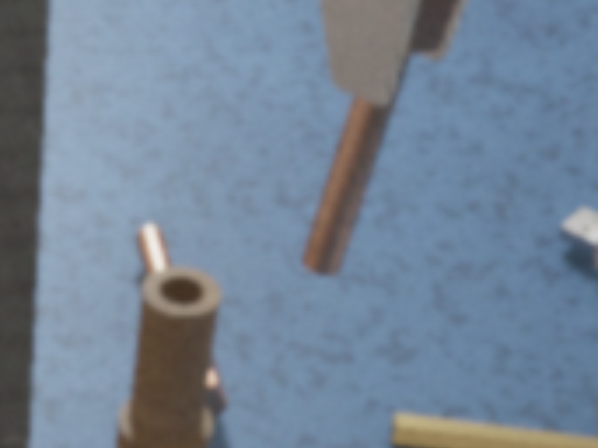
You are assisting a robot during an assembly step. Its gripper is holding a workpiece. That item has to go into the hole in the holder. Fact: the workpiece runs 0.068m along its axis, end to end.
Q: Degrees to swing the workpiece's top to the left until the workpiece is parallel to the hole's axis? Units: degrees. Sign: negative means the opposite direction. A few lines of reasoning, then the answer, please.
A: Tip at [321, 264]
30 mm back along its center line: [365, 128]
If it were straight, that would be at [345, 128]
The difference has a component of 19.7 px to the right
At about 5.7 px/mm, that's 19.7 / 5.7 = 3.5 mm
Its top leans asin(3.5 / 30) = 7° that way, so its tip points to the left
So: 7

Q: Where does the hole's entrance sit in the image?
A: [181, 290]

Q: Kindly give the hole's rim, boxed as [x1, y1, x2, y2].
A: [158, 276, 205, 305]

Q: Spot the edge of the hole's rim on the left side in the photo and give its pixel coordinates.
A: [158, 287]

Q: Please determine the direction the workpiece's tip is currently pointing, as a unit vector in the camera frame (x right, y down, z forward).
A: [-0.17, 0.73, 0.66]

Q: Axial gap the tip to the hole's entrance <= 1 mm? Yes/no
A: no

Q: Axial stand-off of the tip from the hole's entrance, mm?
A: 10.6 mm

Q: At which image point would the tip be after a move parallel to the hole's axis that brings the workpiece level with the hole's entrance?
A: [313, 309]
